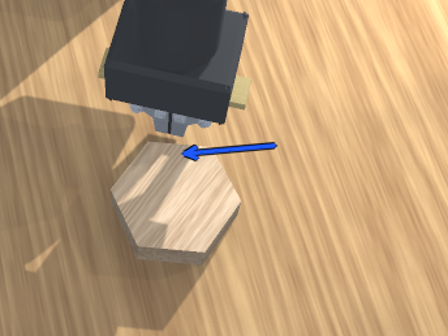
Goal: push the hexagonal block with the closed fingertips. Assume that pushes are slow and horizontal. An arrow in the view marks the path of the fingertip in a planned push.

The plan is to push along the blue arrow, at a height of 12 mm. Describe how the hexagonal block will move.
It slides, and turns counterclockwise by about 20° (seen from above).
